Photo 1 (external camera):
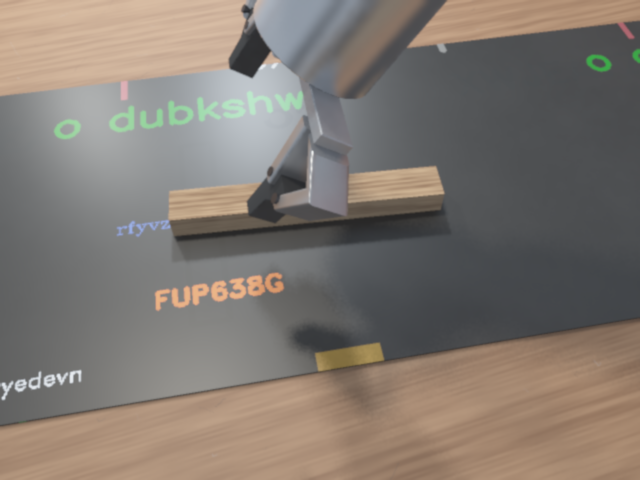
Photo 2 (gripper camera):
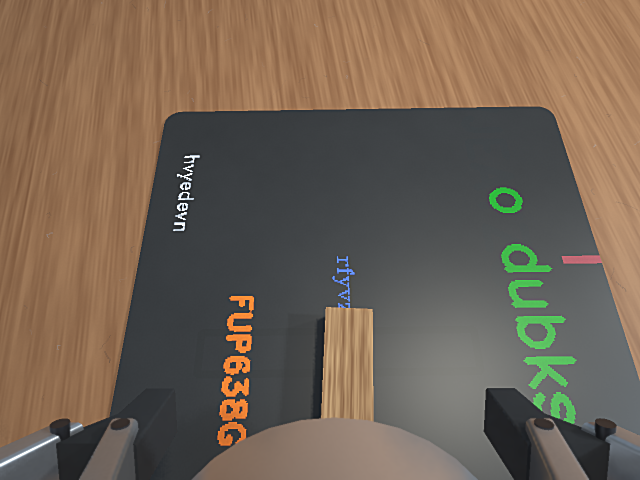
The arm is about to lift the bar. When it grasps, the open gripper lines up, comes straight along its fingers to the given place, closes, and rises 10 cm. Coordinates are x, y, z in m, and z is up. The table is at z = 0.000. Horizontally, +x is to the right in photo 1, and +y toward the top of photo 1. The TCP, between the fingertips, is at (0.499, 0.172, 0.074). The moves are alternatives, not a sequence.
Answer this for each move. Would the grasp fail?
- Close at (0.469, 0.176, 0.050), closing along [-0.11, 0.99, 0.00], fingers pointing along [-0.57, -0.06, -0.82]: Yes
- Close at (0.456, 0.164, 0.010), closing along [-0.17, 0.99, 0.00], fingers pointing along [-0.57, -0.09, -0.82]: No
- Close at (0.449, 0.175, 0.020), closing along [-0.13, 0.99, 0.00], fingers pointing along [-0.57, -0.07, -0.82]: Yes
